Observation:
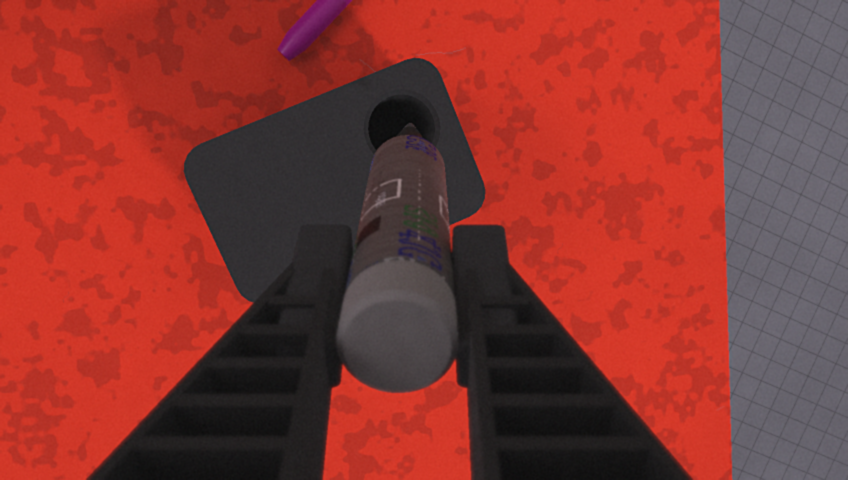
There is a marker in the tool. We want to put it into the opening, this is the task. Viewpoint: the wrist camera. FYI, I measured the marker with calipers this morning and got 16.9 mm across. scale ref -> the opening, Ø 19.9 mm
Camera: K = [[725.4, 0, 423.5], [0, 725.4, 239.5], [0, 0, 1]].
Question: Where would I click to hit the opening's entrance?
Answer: (402, 128)
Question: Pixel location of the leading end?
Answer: (410, 125)
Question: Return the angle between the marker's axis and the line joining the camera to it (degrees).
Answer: 16°
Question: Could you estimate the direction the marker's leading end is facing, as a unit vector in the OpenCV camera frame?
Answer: [0.00, -0.42, 0.91]
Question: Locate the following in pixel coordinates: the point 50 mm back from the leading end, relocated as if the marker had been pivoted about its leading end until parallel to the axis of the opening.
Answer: (440, 114)
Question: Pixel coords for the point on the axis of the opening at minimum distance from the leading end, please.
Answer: (409, 125)
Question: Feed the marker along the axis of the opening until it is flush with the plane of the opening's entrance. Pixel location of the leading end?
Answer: (403, 128)
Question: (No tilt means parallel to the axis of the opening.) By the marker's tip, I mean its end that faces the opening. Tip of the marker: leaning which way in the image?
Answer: Right
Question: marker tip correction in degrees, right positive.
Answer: -8
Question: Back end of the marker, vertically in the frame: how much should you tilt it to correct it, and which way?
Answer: 19°, up
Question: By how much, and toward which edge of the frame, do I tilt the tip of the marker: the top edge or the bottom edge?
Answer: 19° toward the bottom edge
